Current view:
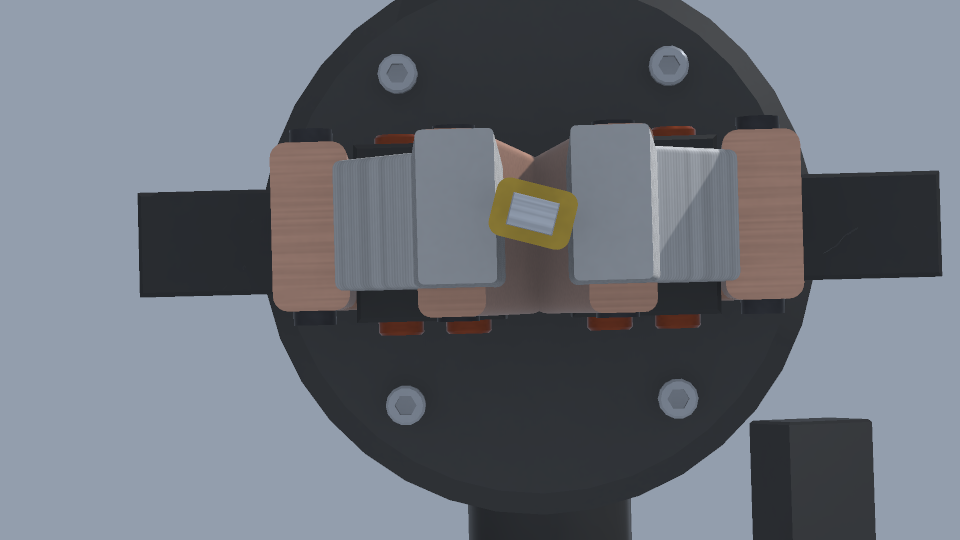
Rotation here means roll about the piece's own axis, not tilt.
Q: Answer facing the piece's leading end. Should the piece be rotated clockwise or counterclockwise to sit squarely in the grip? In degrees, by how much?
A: 16 degrees counterclockwise
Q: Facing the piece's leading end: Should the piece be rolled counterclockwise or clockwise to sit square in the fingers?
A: counterclockwise
